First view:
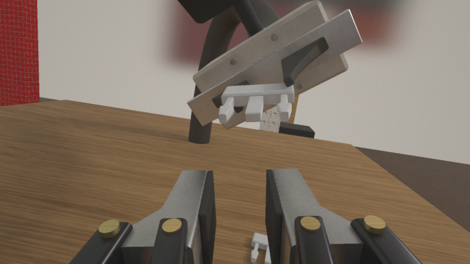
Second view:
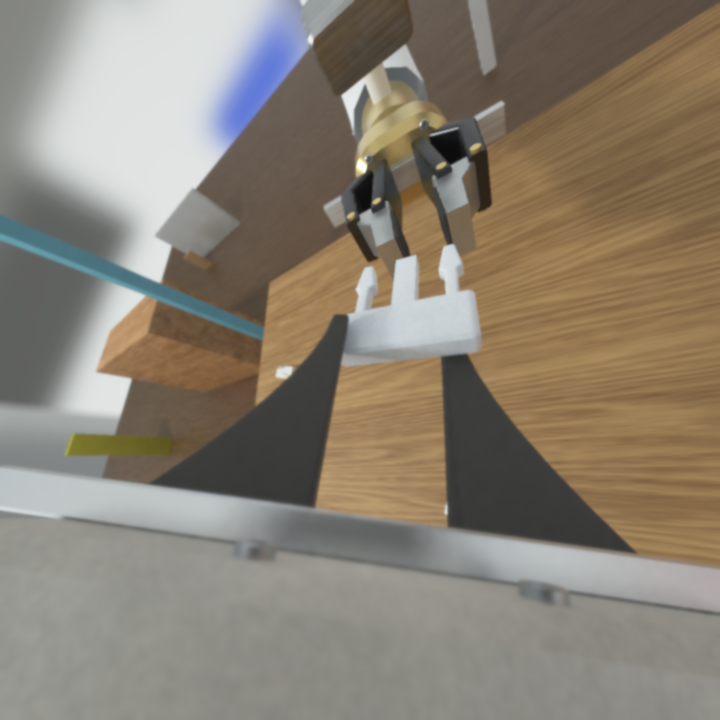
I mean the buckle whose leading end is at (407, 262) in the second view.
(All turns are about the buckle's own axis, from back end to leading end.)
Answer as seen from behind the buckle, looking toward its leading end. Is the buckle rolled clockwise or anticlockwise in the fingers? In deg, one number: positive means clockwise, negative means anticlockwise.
-25

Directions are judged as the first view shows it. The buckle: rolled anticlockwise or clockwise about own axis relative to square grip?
clockwise
